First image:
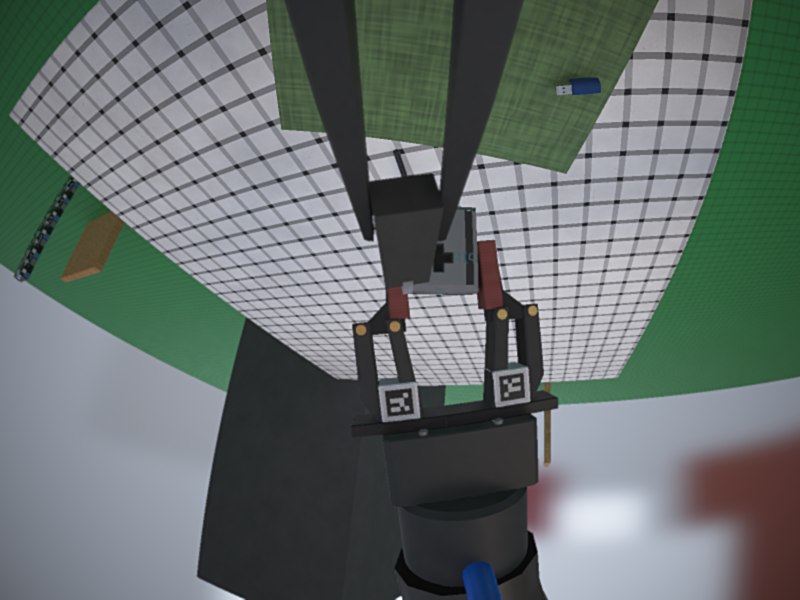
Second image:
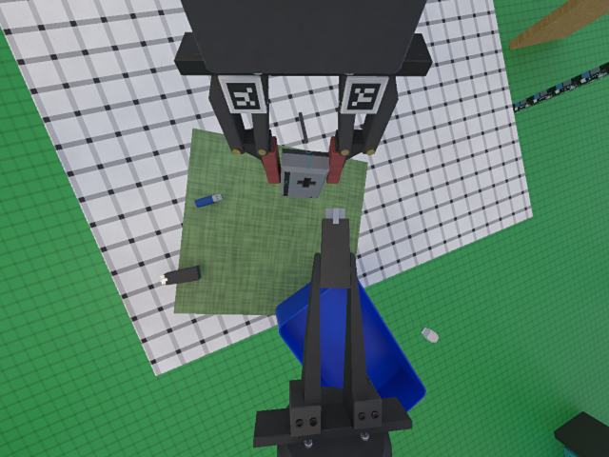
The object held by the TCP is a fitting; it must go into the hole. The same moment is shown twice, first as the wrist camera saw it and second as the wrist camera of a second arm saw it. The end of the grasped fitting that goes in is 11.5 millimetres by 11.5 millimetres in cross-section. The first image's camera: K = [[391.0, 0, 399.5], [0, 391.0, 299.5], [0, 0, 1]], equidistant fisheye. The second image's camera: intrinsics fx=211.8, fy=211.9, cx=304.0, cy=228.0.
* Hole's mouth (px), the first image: (438, 257)
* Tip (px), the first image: (405, 280)
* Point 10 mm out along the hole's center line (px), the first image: (441, 252)
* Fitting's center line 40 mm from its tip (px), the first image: (405, 210)
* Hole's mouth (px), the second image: (306, 182)
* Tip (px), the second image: (335, 208)
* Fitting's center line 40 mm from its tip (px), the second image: (334, 273)
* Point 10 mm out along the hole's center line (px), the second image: (306, 195)
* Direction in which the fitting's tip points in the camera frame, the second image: [0.01, -1.00, -0.04]
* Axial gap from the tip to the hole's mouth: 25.1 mm
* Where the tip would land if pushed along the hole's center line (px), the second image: (333, 172)
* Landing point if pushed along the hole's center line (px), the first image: (402, 290)
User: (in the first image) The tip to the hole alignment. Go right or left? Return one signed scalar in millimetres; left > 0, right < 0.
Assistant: -15.9
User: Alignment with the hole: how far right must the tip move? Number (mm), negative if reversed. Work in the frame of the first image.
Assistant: 15.9
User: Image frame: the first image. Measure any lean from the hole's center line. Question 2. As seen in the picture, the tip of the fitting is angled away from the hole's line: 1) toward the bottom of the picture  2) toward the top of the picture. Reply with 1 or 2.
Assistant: 1
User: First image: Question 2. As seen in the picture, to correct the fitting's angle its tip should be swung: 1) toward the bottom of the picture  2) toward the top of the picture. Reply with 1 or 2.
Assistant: 2
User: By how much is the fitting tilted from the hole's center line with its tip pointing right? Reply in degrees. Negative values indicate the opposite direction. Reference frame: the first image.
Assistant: 2.4
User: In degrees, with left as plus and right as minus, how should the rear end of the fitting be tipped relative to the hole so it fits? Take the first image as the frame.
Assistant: -2.4°
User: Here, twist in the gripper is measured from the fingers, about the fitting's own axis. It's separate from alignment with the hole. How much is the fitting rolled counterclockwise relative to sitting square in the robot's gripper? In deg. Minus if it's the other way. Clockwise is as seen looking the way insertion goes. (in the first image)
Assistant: 10.2
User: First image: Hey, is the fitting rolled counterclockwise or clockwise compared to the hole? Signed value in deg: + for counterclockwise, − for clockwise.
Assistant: 10.2
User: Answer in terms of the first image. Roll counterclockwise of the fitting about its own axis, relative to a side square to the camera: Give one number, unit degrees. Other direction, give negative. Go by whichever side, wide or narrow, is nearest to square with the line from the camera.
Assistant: 10.3
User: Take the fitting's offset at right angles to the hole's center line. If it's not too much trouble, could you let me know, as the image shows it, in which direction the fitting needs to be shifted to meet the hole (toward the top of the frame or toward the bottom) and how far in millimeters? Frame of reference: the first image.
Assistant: Toward the top of the frame, 14.5 mm
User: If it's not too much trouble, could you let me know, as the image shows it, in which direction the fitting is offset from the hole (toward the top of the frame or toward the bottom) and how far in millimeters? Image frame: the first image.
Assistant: Toward the bottom of the frame, 14.5 mm
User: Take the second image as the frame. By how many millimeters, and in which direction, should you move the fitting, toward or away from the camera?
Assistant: 11.2 mm away from the camera
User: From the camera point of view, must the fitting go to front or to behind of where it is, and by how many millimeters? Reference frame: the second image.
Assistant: To behind, 11.2 mm
